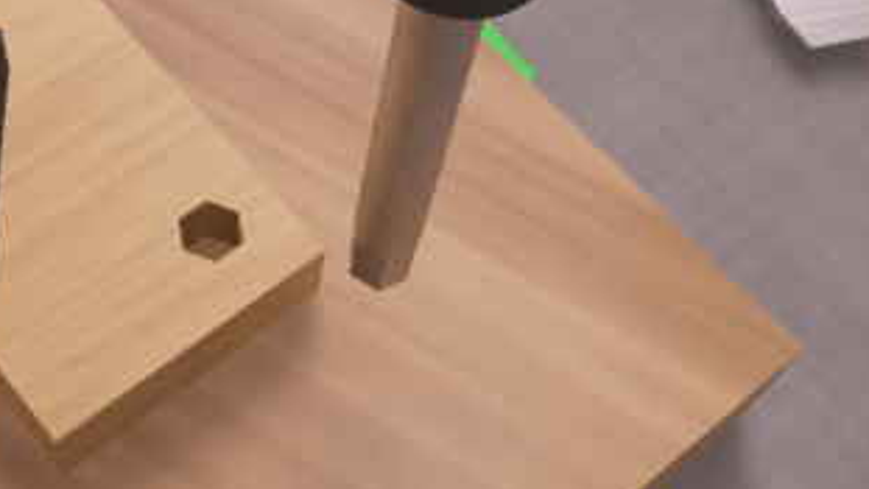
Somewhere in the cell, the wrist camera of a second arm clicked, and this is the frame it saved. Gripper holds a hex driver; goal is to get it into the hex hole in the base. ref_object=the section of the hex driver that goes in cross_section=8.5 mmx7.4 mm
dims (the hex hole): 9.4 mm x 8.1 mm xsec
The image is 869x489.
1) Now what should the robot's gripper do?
Turn the hex driver 12.9° counterclockwise, as seen from its top. Shift the hex driver 22.1 mm left and 3.6 mm to the far side. Then guide it straight in.
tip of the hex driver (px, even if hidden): [378, 263]
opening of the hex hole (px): [211, 230]
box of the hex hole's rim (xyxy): [178, 201, 243, 260]
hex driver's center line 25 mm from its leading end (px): [403, 164]
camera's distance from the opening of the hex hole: 19.5 cm
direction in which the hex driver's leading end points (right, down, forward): [-0.05, 0.48, 0.88]
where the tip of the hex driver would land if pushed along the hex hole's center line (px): [375, 277]
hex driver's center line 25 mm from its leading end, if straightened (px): [403, 164]
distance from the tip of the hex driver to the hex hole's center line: 22.4 mm
